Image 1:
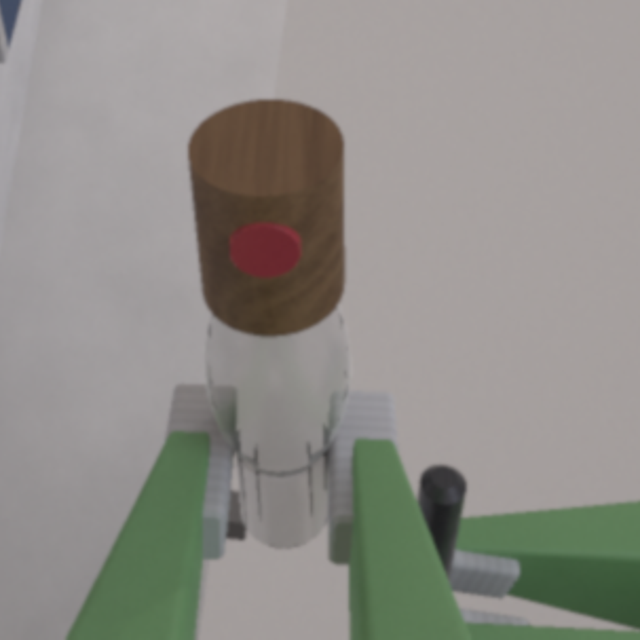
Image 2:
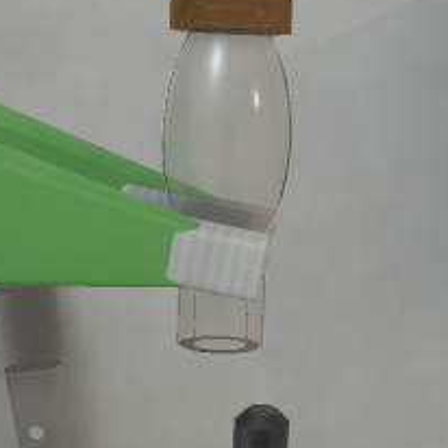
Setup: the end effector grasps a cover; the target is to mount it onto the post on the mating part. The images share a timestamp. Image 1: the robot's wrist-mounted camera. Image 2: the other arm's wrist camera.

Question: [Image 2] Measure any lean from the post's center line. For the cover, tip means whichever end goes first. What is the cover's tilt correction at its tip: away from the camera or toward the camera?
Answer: The tip needs 4° away from the camera.

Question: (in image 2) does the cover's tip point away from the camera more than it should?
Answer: no

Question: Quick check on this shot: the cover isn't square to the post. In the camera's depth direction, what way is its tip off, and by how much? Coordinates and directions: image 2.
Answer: Toward the camera, 4°

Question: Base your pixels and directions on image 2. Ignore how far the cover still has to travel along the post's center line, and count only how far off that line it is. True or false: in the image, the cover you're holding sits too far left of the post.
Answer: True

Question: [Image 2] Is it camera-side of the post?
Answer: No.
